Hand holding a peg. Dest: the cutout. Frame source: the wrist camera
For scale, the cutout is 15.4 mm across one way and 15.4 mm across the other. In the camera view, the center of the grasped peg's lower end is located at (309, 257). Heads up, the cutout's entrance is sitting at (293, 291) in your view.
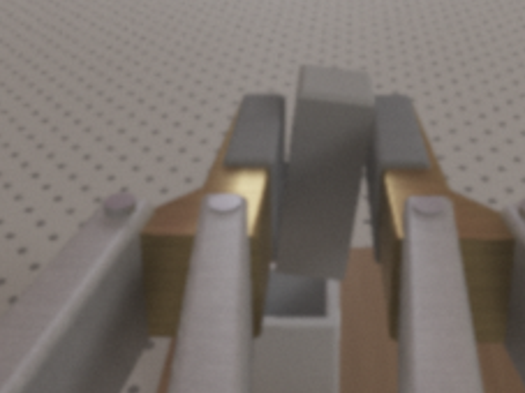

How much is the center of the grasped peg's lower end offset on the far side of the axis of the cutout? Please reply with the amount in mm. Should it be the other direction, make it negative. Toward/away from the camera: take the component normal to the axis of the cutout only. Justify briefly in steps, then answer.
Tip at (309, 257), cutout at (293, 291)
Gap along the axis ≈ 13.8 mm
Pushed straight in, it lands at (309, 307)
Its miss has a component of 16.2 px closer to the camera
Scale that way ≈ 3.04 px/mm
Offset = 16.2 / 3.04 = 5.3 mm
So: -5.3
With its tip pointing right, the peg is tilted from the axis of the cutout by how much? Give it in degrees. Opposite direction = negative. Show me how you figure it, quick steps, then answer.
Tip at (309, 257)
30 mm back along its center line: (327, 137)
If it were straight, that would be at (308, 136)
The difference has a component of 18.8 px right
At about 4.95 px/mm, that's 18.8 / 4.95 = 3.8 mm
Its tail end leans asin(3.8 / 30) = 7° that way, so its tip points left
So: -7
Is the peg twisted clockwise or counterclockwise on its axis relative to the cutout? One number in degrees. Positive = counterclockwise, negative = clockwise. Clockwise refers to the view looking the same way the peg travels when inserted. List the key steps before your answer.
Across its tip, its midline runs from (280, 254) to (338, 261)
Matched to the cutout, that would run from (280, 254) to (338, 261)
So it's rolled about 0°
So: 0
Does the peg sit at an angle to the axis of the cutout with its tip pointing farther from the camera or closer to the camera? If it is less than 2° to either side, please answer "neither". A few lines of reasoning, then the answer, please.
If it were straight, the peg would be seen about 52° from end-on
It's seen about 52° from end-on
Its tail end leans 52 - 52 = 0°
So: neither
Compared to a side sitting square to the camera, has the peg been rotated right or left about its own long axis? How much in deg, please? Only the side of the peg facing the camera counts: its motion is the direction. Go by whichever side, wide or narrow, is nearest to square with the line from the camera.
4° right
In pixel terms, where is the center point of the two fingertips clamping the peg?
(326, 139)
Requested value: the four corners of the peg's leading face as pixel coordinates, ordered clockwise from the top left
(282, 236), (338, 243), (338, 280), (278, 273)
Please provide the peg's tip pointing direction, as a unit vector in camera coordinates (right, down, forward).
[-0.12, 0.92, 0.38]
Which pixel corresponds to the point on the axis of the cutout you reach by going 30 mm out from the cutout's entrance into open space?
(291, 181)
